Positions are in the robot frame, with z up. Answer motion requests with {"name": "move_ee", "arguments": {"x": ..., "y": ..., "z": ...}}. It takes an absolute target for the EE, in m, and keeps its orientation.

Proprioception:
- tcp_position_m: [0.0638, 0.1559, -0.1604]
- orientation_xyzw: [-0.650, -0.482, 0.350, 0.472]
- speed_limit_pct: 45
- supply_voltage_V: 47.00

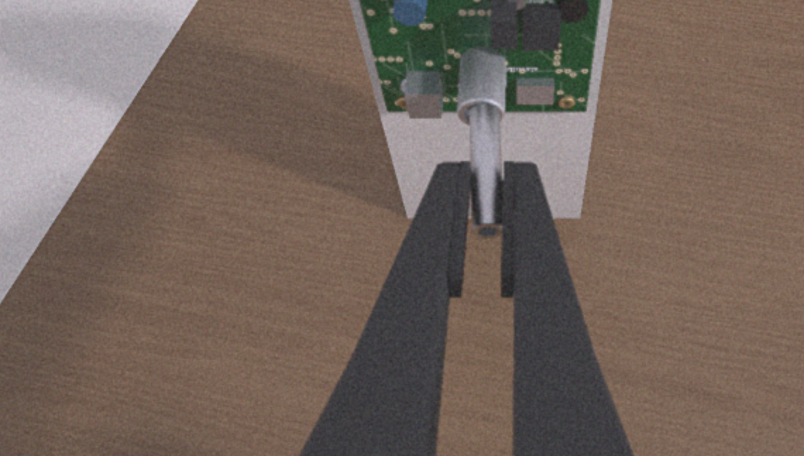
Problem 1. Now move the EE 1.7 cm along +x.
{"name": "move_ee", "arguments": {"x": 0.0808, "y": 0.1559, "z": -0.1604}}
